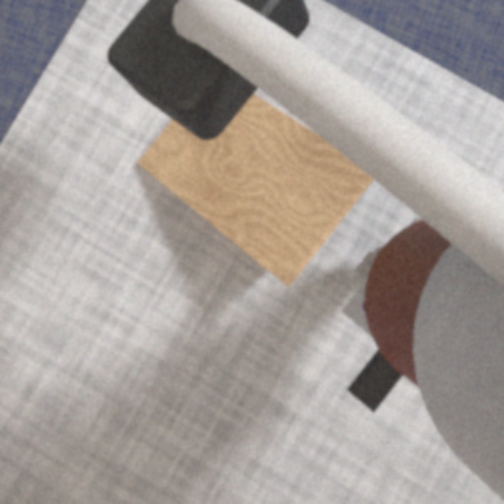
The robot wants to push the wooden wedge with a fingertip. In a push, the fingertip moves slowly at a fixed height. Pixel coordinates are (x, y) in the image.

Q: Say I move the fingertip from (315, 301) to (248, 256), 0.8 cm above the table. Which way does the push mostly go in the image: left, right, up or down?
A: left

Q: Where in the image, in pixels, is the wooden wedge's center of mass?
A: (266, 185)

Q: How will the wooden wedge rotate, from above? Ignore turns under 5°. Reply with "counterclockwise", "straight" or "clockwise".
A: clockwise
